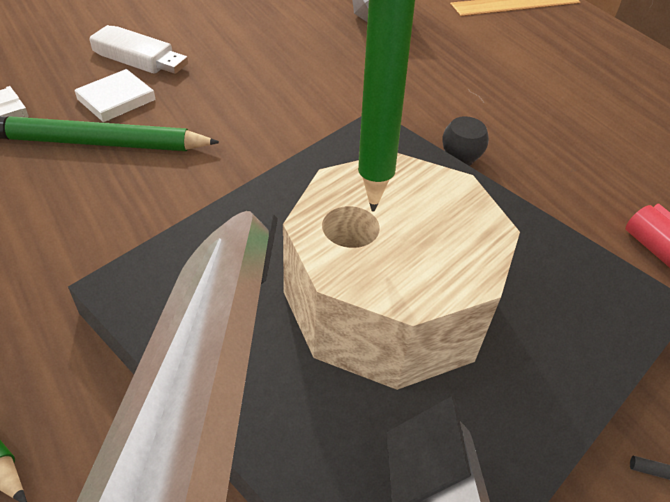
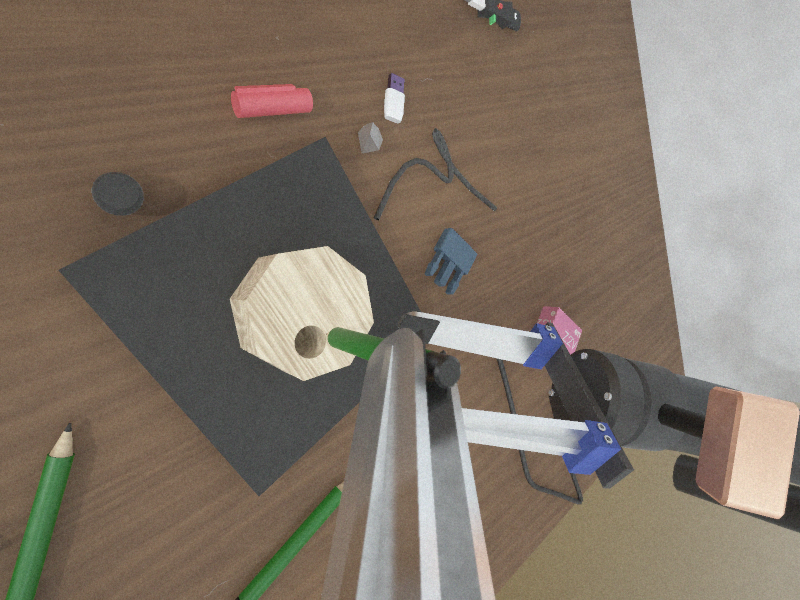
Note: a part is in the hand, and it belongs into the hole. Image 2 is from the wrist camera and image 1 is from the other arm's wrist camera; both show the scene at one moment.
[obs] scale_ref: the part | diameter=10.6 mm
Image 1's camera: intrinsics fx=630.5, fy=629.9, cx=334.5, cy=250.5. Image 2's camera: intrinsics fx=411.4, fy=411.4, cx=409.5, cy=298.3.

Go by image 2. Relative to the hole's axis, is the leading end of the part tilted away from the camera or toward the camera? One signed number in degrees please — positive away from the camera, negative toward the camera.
4

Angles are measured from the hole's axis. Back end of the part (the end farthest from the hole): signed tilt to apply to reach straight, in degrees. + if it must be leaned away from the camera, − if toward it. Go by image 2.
4°

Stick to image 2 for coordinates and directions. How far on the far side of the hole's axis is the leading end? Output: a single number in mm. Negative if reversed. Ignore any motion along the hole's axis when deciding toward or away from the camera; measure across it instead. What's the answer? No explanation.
3

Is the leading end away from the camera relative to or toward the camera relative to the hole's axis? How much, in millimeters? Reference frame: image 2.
Away, 3 mm

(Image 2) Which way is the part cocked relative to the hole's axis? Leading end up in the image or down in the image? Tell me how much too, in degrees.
Up, 2°

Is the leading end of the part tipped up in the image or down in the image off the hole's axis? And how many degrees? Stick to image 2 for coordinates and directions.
Up, 2°

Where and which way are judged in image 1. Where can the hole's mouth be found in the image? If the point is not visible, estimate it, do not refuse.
(350, 226)

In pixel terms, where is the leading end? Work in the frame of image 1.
(373, 210)

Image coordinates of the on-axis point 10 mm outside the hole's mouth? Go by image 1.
(353, 203)

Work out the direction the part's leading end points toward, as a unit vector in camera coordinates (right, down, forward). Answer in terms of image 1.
[-0.03, 0.71, 0.70]

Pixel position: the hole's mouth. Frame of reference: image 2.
(310, 342)

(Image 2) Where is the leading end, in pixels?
(326, 334)

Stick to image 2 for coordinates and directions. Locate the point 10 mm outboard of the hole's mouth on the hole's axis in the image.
(317, 344)

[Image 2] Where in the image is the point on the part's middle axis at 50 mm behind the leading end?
(368, 347)

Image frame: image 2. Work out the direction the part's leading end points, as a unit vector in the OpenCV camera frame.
[-0.53, -0.04, 0.85]

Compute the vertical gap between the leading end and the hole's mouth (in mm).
11 mm

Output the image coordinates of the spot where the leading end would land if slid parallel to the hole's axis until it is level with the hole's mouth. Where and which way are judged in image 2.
(318, 332)

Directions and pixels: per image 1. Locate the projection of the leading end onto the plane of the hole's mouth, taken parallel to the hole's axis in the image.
(369, 235)
